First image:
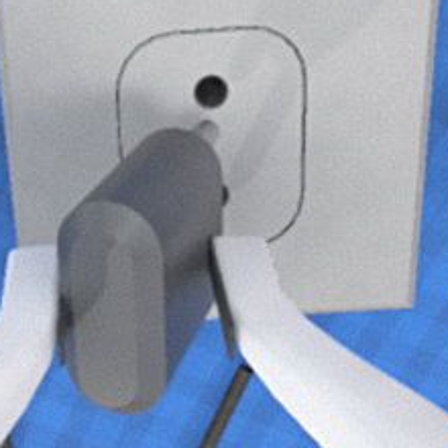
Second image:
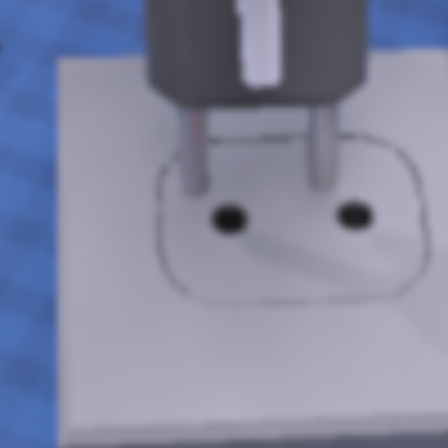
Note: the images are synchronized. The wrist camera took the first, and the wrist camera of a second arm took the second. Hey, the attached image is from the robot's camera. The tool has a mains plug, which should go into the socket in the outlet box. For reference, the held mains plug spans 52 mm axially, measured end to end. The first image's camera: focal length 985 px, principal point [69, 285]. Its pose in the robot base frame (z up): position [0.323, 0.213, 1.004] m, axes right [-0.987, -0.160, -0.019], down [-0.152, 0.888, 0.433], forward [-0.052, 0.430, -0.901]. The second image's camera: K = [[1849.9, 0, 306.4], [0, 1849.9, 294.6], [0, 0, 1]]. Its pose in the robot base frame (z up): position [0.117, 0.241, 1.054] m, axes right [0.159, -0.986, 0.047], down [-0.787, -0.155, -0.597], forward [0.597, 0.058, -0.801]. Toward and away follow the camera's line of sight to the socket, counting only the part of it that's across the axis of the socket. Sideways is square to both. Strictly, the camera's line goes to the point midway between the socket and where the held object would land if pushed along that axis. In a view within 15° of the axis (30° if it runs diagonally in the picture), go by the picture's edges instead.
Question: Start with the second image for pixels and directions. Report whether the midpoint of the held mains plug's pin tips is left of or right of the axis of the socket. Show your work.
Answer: Tip at [258, 190], socket at [292, 217]
Gap along the axis ≈ 5.2 mm
Pushed straight in, it lands at [257, 212]
Its miss has a component of 34.8 px left
Scale that way ≈ 6.61 px/mm
Offset = 34.8 / 6.61 = 5.3 mm
So: left
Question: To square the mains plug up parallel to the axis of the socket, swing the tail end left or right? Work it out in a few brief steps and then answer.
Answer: Tip at [258, 190]
10 mm back along its center line: [258, 130]
If it were straight, that would be at [260, 145]
The difference has a component of 3.5 px left
At about 6.88 px/mm, that's 3.5 / 6.88 = 0.5 mm
Its tail end leans asin(0.5 / 10) = 3° that way, so its tip points right
So: right
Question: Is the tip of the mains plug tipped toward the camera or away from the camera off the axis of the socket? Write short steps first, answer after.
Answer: If it were straight, the mains plug would be seen about 40° from end-on
It's seen about 61° from end-on
Its tail end leans 61 - 40 = 21° away from the camera, so its tip points toward the camera
So: toward
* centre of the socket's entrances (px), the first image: [211, 145]
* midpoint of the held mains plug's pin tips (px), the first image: [208, 183]
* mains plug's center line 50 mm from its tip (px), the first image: [108, 317]
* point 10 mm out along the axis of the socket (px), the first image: [218, 163]
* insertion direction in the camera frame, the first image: [0.02, -0.43, 0.90]
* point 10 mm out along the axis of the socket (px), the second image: [295, 174]
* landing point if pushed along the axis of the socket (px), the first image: [205, 173]
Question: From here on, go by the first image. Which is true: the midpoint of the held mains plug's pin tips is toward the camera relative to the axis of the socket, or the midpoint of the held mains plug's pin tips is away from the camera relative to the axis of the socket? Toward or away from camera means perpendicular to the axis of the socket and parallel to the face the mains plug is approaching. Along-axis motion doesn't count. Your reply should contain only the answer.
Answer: away
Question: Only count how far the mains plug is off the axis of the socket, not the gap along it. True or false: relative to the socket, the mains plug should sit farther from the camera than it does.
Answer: False
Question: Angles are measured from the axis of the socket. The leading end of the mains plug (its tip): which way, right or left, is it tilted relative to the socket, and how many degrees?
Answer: Right, 21°
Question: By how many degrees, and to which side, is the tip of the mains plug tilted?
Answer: 21° to the right
